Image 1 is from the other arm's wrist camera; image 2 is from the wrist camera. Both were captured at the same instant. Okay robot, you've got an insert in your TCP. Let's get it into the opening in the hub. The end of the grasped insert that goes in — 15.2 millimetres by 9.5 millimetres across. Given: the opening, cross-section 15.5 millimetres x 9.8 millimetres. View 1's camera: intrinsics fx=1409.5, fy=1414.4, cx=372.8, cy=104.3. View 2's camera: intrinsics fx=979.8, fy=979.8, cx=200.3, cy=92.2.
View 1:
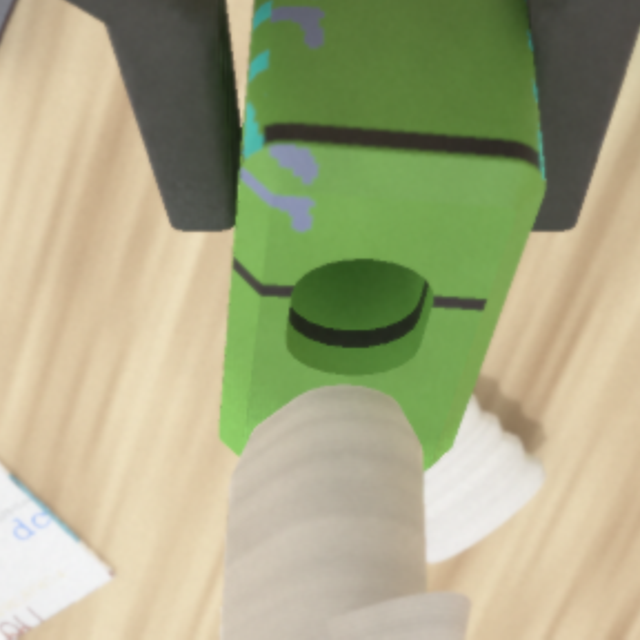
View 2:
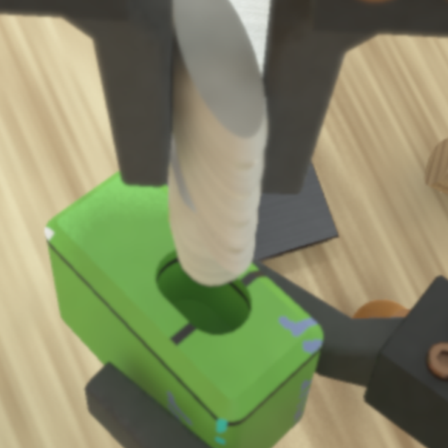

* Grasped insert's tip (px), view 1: (324, 426)
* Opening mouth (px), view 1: (357, 320)
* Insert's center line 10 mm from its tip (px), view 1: (322, 571)
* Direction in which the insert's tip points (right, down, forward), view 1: [-0.01, -0.76, 0.65]
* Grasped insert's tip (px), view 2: (208, 246)
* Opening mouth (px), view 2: (203, 289)
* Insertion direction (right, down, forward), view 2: [-0.02, 0.65, 0.76]
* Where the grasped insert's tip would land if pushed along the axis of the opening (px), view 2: (207, 274)
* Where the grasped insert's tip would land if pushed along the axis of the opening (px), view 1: (327, 328)

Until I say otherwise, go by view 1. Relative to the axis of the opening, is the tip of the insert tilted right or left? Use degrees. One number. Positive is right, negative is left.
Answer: 0

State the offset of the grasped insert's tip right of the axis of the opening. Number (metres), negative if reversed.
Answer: -0.0021

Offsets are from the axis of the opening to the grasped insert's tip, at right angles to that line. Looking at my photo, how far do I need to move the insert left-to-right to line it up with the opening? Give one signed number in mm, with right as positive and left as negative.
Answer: +2.1 mm

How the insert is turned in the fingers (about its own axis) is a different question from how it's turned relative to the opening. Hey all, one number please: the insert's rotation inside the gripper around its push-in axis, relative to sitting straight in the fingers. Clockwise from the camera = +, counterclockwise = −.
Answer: -17°

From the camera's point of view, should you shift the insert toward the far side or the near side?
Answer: The near side

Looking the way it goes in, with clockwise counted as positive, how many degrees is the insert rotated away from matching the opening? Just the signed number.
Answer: +29

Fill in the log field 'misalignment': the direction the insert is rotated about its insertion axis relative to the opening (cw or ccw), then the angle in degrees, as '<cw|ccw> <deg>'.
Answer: cw 29

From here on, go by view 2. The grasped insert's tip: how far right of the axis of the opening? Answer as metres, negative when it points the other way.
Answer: 0.0004
